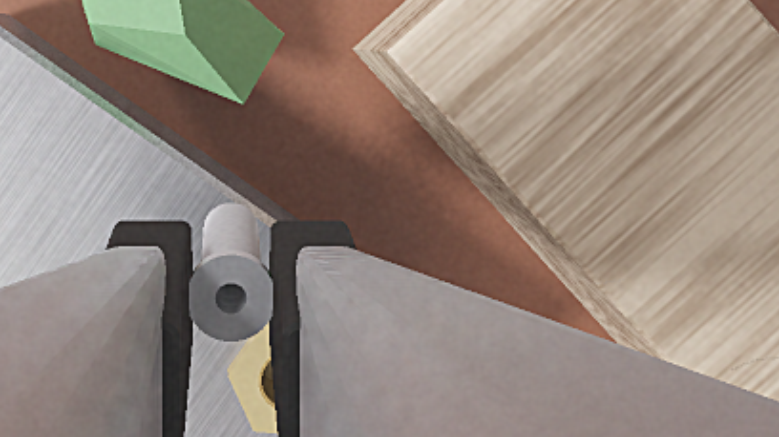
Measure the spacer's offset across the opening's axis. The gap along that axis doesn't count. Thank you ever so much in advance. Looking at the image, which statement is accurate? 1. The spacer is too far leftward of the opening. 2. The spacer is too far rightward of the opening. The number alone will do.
1
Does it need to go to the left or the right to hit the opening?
right
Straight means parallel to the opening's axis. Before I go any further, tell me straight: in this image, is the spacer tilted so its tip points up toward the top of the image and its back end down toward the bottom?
Yes
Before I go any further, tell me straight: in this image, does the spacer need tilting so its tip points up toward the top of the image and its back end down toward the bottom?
No
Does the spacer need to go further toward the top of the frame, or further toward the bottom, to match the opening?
Further toward the bottom
